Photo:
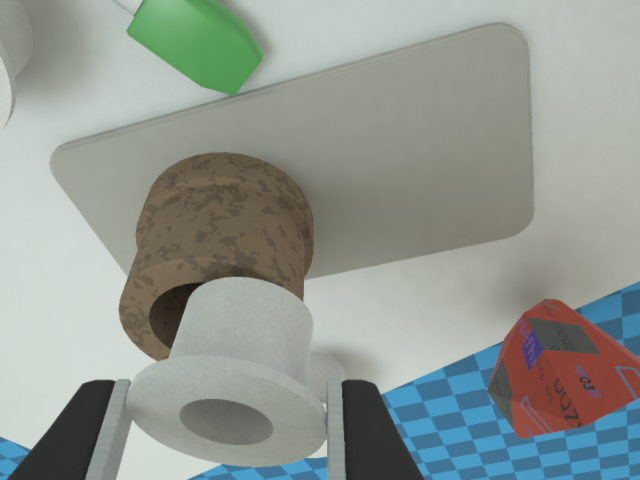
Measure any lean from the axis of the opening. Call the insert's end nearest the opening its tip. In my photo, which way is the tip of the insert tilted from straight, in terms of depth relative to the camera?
Toward the camera
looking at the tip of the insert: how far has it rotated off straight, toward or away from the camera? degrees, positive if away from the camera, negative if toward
-4°
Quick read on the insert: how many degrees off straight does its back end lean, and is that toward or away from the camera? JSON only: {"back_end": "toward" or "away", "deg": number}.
{"back_end": "away", "deg": 4}
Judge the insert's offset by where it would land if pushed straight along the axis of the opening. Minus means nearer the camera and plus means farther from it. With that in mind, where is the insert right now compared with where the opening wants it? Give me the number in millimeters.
-7.2 mm
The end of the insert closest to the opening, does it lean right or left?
It leans right.
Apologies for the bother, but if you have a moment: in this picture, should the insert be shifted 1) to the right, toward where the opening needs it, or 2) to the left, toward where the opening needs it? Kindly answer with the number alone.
2
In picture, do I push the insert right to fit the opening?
No
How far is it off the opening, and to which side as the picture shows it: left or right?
7.0 mm to the right
